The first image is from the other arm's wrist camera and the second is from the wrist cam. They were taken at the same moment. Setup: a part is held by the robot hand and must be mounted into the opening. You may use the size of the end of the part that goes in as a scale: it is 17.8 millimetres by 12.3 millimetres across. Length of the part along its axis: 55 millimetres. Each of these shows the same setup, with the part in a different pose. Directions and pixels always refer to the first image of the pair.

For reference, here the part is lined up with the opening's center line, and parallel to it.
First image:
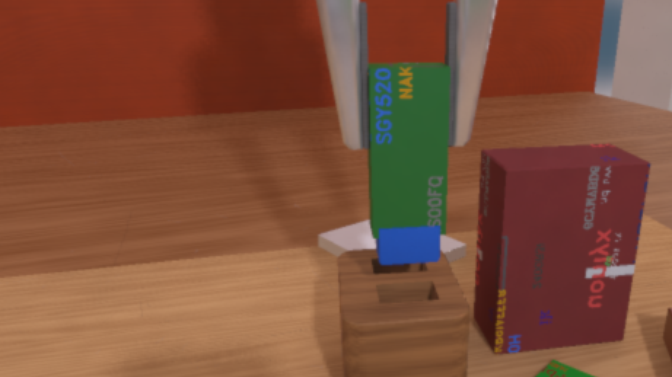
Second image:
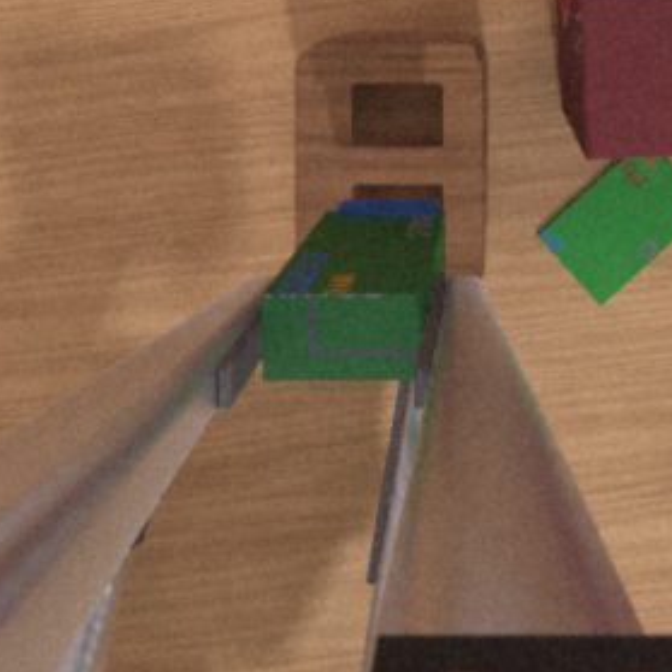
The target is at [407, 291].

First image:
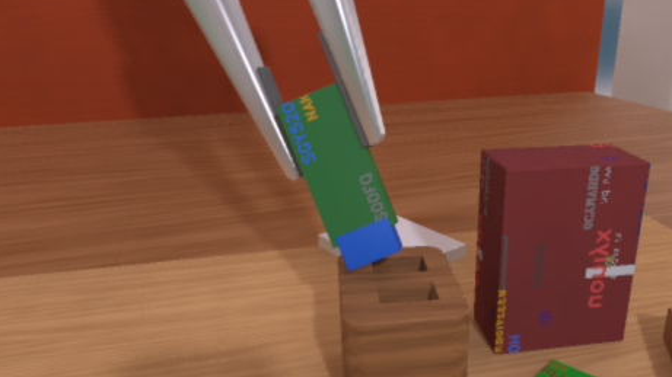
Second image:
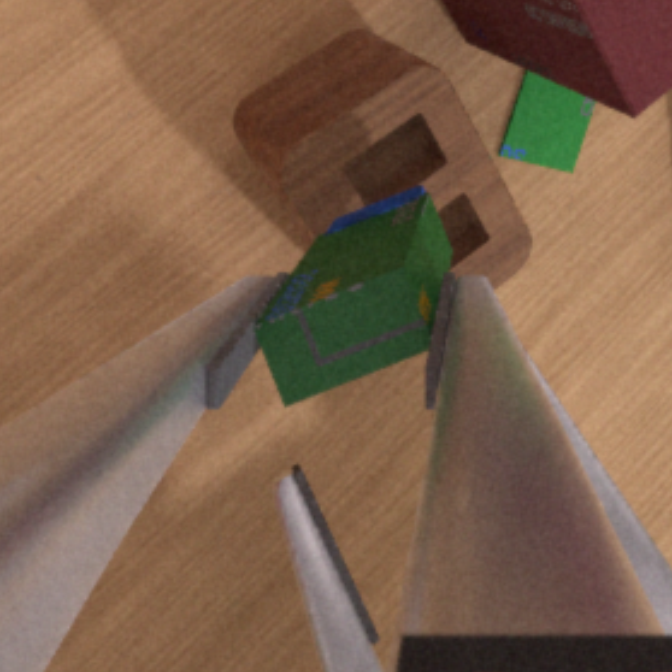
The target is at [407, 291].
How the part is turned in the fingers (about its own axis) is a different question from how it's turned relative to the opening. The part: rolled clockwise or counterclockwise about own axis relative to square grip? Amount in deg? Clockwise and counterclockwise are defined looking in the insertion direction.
Counterclockwise, 22 deg

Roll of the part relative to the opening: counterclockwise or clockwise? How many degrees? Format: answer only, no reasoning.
Clockwise, 8 deg

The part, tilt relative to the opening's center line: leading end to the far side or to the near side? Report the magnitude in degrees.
Near side, 19 deg

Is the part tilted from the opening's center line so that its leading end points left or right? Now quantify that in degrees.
Right, 21 deg

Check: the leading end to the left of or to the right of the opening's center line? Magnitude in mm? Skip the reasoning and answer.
Left, 9.5 mm
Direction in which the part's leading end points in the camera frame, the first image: [0.37, 0.93, 0.05]

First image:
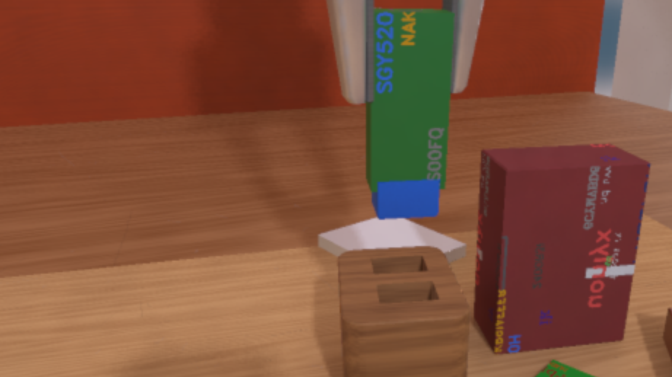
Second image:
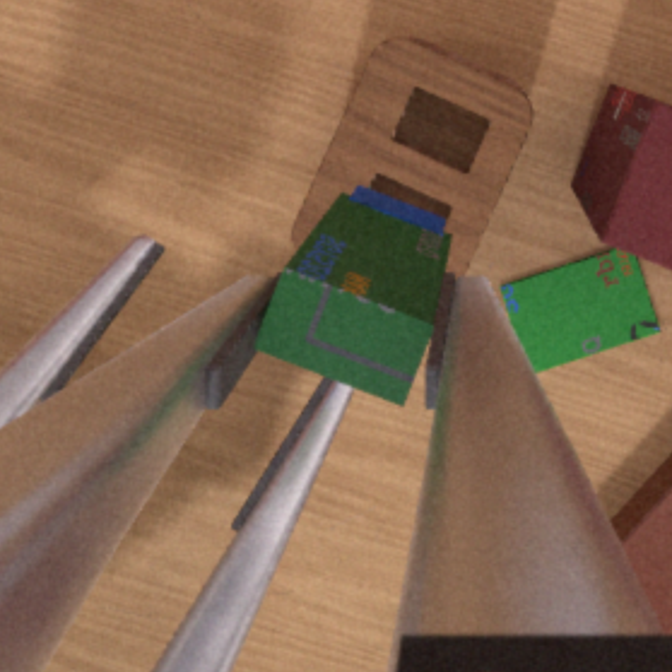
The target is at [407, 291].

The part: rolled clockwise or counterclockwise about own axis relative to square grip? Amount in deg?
Clockwise, 21 deg

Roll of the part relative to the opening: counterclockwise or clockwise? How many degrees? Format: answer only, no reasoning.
Counterclockwise, 3 deg

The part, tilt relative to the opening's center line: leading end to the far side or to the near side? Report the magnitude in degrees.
Far side, 3 deg

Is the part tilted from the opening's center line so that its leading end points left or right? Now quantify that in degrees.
Left, 1 deg

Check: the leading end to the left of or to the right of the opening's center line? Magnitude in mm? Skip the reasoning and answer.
Left, 0.8 mm
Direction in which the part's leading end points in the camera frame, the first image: [-0.03, 0.91, 0.41]
